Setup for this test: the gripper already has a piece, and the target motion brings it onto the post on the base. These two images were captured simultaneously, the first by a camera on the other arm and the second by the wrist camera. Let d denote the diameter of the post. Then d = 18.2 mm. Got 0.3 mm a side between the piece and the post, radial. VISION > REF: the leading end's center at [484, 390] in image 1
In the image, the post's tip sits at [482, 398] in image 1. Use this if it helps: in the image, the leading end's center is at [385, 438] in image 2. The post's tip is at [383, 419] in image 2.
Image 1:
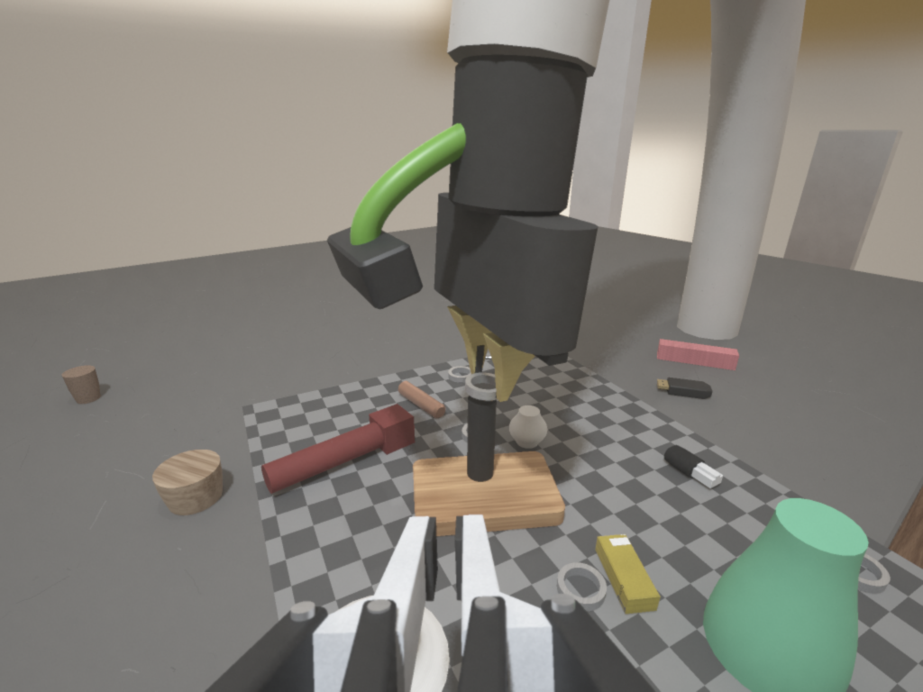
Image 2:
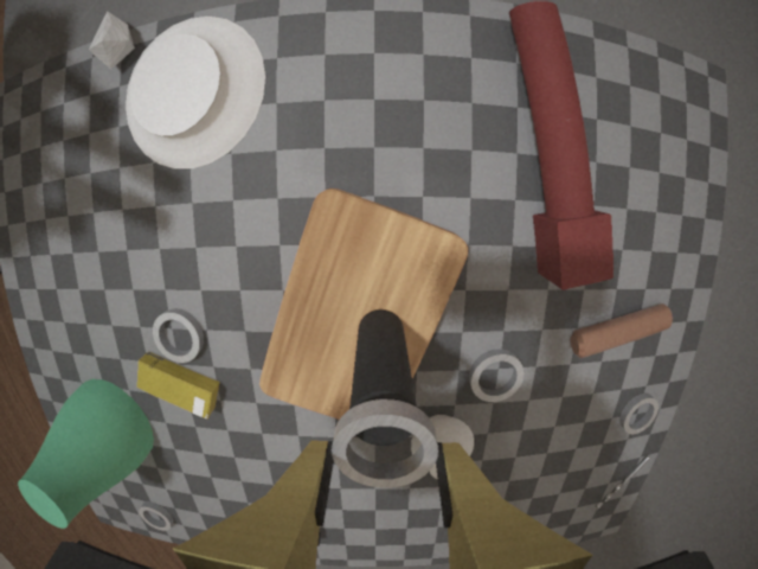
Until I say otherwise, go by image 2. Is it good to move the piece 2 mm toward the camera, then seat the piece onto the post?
No. Swing the piece's back end 3° toward the camera, pivoting on its leading end. Then make that move, and push it straight on.

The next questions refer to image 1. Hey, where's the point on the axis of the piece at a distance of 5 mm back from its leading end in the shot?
[485, 383]

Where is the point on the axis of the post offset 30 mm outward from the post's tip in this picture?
[483, 355]

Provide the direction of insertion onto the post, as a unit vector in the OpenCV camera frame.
[-0.01, 0.91, 0.41]

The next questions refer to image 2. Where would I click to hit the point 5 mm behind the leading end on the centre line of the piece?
[384, 452]

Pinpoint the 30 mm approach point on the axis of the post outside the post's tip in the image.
[385, 507]

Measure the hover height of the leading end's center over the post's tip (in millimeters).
5 mm

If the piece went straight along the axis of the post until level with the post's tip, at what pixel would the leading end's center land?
[384, 425]

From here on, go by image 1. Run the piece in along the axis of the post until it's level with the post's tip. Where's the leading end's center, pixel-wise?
[484, 397]
